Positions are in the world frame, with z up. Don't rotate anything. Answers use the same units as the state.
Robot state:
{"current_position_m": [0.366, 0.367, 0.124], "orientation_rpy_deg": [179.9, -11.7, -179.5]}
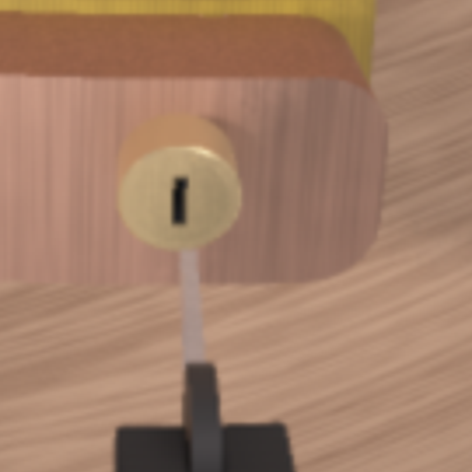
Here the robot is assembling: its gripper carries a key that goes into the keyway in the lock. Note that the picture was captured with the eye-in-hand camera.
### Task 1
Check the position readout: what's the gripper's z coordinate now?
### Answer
0.124
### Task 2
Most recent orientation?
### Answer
[179.9, -11.7, -179.5]
